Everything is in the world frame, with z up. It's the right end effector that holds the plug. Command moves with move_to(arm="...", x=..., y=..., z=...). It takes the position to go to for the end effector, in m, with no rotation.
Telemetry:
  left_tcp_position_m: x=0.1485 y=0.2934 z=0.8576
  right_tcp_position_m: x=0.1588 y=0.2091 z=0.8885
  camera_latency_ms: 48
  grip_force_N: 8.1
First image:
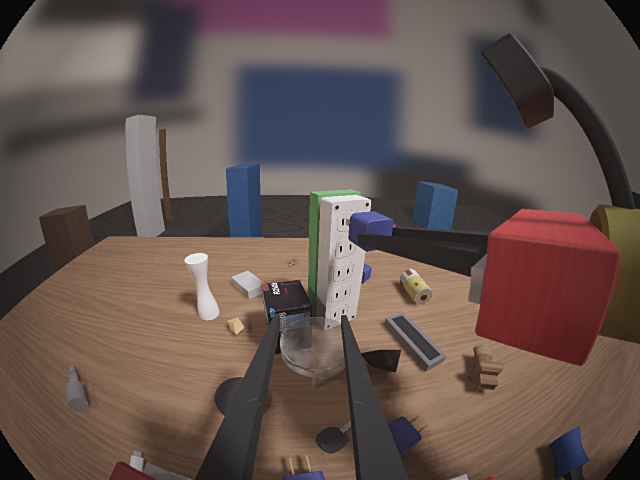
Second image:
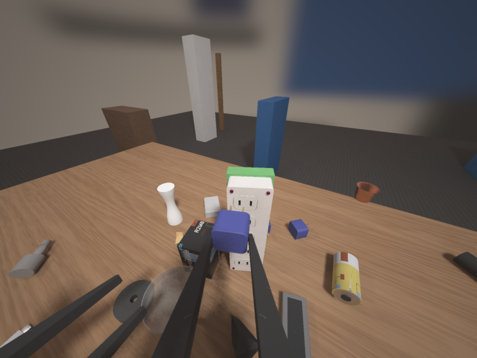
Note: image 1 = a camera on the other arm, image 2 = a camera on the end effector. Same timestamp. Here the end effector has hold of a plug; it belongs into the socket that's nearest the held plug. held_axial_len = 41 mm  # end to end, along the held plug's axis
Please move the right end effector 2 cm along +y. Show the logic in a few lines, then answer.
Now at x=0.1588 y=0.2091 z=0.8885
Move by x=0.0000 y=0.0200 z=0.0000
x: 0.1588 + 0.0000 = 0.1588
y: 0.2091 + 0.0200 = 0.2291
z: 0.8885 + 0.0000 = 0.8885
=> move_to(arm="right", x=0.1588, y=0.2291, z=0.8885)
